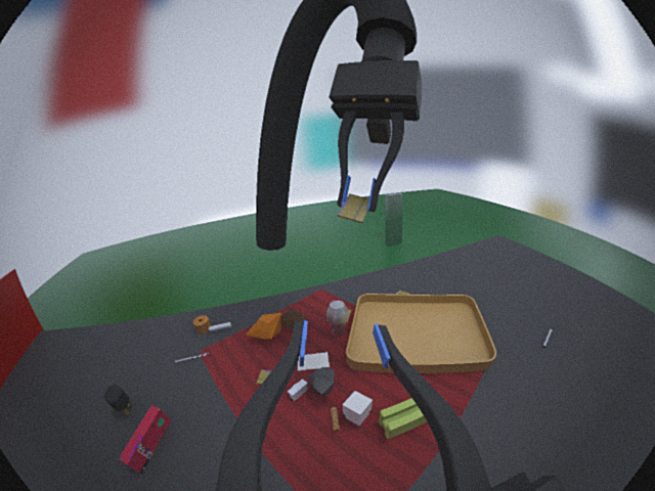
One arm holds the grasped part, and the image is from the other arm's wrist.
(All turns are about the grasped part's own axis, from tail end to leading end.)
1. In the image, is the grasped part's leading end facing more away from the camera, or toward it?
toward

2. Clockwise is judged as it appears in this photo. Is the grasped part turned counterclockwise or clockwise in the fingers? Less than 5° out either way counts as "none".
clockwise
